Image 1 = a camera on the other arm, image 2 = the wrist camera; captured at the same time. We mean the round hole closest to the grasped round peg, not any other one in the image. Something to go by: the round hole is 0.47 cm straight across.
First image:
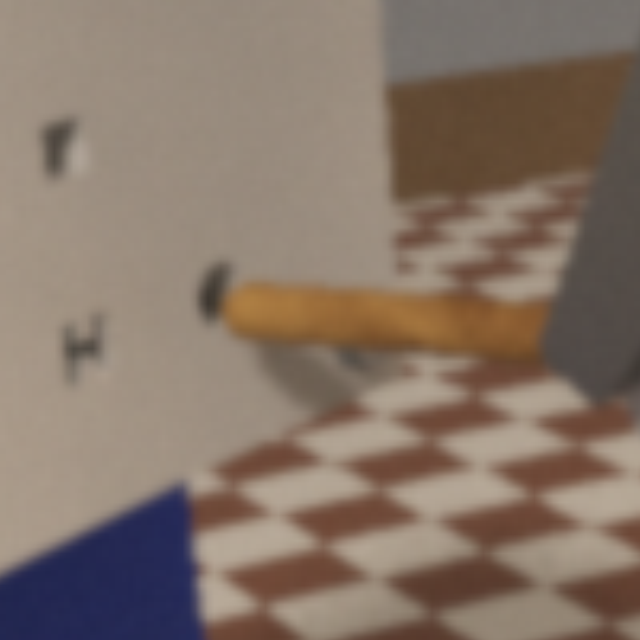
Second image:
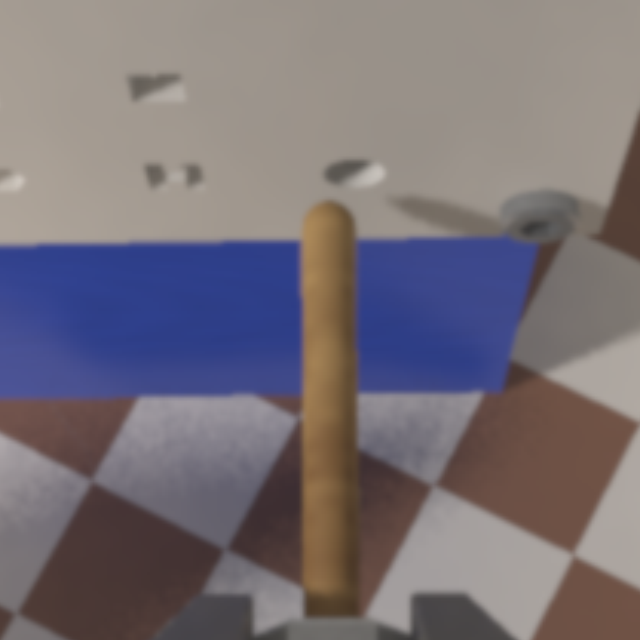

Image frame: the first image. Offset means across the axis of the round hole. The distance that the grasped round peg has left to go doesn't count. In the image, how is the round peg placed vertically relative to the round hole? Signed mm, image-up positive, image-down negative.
-1 mm
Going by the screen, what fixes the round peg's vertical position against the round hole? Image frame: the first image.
Bring it higher
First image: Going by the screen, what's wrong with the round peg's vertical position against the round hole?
It's low
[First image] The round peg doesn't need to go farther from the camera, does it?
Yes, it does.
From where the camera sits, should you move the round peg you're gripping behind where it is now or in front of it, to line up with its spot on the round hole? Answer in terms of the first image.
Behind
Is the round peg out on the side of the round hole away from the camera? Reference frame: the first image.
No
